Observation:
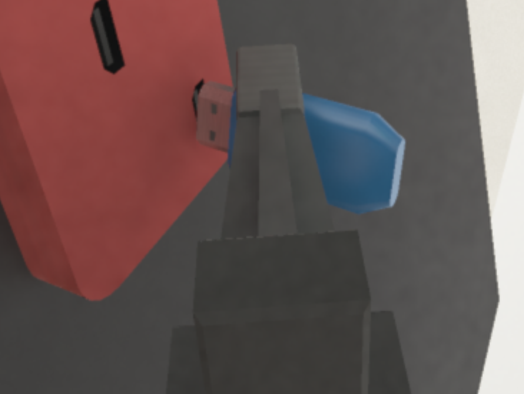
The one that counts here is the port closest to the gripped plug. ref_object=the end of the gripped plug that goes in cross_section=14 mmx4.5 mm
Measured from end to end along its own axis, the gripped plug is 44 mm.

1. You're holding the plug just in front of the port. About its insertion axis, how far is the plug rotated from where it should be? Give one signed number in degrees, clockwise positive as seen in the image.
+15°
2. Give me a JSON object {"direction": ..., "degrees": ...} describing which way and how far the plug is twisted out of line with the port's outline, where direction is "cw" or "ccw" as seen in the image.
{"direction": "cw", "degrees": 15}
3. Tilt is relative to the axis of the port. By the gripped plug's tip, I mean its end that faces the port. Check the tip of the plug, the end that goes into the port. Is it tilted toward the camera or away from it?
Toward the camera
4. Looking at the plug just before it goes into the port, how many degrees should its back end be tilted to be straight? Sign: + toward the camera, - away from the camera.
+4°
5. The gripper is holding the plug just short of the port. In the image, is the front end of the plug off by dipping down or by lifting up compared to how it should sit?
up
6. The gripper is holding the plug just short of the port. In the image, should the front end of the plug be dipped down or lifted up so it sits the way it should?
down
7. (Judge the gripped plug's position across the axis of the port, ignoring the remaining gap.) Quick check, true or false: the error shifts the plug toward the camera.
True
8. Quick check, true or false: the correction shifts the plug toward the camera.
False
